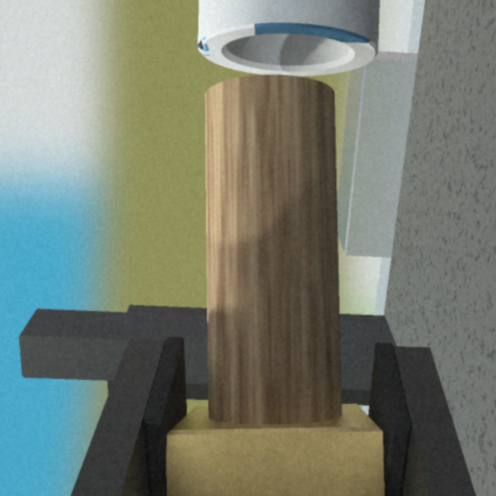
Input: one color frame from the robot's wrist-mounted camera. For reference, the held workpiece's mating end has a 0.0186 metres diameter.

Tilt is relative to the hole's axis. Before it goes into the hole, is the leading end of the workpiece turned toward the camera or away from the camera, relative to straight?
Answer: away
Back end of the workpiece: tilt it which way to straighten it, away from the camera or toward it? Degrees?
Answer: Away from the camera, 5.2°
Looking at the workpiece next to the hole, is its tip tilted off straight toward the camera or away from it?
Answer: Its tip is tilted off away from the camera.
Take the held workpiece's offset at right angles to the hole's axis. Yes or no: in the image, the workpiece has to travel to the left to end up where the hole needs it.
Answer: No
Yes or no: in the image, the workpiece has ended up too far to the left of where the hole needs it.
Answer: Yes
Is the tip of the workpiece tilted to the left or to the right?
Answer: The tip is tilted to the left.
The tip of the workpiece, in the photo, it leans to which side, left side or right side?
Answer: left
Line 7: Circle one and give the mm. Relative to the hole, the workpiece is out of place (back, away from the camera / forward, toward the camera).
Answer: Forward, toward the camera, 9.1 mm
